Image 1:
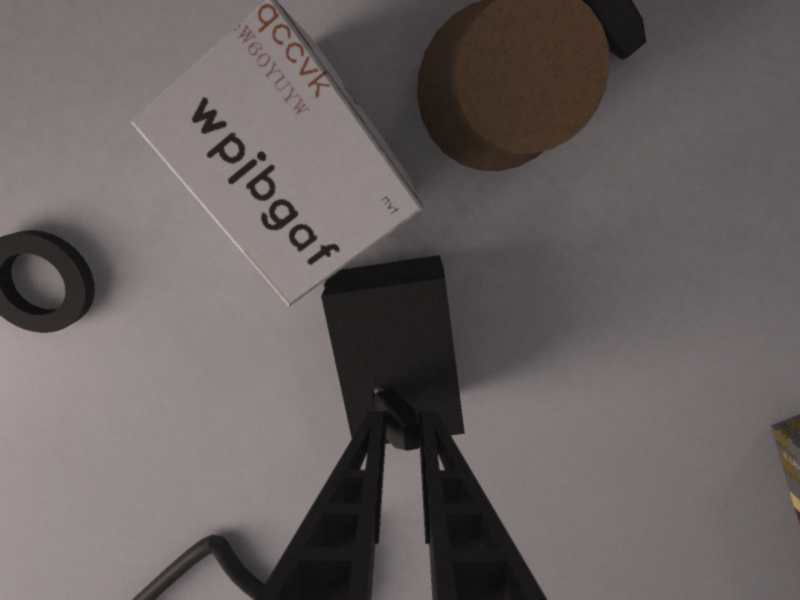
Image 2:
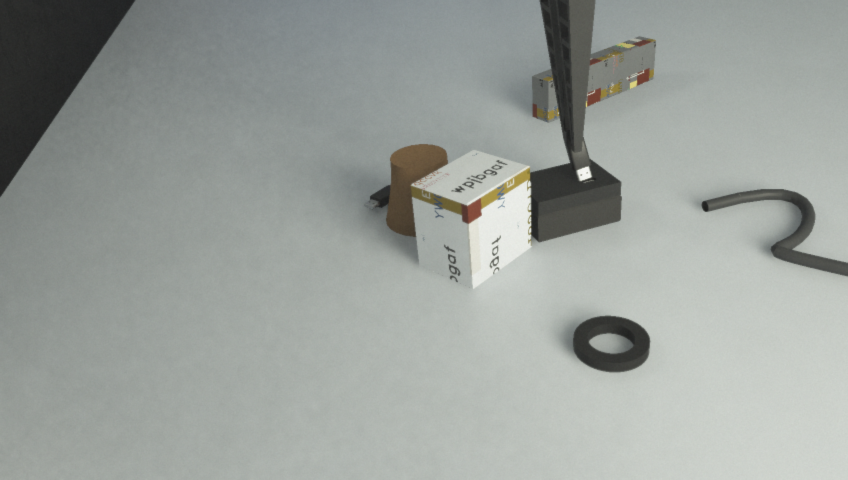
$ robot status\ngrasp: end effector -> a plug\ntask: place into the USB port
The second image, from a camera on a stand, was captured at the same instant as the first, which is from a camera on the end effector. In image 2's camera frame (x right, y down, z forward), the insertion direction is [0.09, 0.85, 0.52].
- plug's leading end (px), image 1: (378, 399)
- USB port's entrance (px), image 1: (379, 403)
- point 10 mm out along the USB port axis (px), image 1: (377, 421)
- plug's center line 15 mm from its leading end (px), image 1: (393, 416)
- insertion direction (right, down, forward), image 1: [0.00, -0.33, 0.95]
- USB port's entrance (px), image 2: (588, 180)
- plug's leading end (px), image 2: (585, 179)
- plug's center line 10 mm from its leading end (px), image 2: (580, 162)
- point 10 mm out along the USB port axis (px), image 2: (589, 164)
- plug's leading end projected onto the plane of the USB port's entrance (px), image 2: (585, 180)
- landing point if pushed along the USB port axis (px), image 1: (378, 397)

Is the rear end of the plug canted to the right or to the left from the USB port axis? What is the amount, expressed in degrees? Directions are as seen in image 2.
left, 17 degrees

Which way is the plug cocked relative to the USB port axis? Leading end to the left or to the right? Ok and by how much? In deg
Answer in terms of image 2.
right, 17 degrees

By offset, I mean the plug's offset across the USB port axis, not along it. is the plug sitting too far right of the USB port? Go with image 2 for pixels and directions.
no

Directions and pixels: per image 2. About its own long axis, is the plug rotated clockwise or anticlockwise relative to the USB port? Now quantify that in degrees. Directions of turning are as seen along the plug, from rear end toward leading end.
clockwise, 9 degrees

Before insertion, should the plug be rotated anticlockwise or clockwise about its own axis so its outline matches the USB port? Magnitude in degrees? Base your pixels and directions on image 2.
anticlockwise, 9 degrees

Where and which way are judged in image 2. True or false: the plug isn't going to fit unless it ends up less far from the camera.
False

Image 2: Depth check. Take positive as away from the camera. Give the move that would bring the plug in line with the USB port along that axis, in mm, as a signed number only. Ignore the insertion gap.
+0.8

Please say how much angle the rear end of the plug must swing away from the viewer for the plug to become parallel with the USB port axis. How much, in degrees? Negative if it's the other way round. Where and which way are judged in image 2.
-14

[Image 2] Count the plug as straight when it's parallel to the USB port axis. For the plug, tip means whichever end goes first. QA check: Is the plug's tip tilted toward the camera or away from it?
The tip is tilted 14° toward the camera.

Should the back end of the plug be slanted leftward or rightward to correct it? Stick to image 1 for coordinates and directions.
It should be slanted leftward.

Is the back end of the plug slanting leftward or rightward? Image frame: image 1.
It slants rightward.
